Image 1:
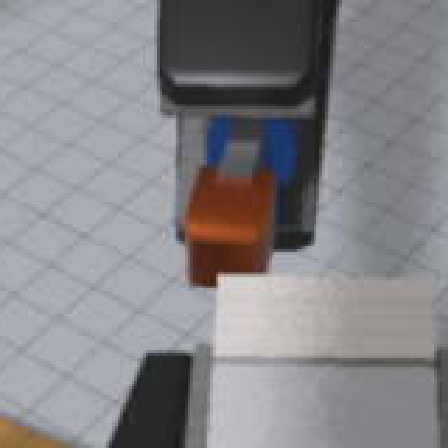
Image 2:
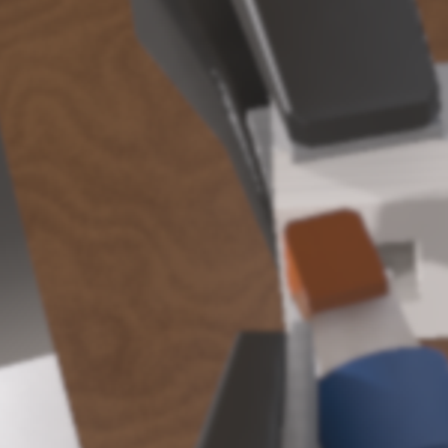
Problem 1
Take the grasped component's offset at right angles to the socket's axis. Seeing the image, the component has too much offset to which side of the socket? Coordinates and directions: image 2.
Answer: The left
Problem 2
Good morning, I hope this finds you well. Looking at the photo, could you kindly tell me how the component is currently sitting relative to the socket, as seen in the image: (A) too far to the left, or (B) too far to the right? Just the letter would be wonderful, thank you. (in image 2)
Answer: A
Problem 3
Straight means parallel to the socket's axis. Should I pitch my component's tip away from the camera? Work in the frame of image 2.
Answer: Yes.
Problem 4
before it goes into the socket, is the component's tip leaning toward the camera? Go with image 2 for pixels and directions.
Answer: yes
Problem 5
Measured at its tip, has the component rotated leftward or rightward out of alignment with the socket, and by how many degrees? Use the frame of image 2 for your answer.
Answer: Leftward, 13°
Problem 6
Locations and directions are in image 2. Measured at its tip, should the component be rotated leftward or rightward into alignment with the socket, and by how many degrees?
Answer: Rightward, 13°
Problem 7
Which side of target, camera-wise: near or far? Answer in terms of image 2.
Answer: Near.
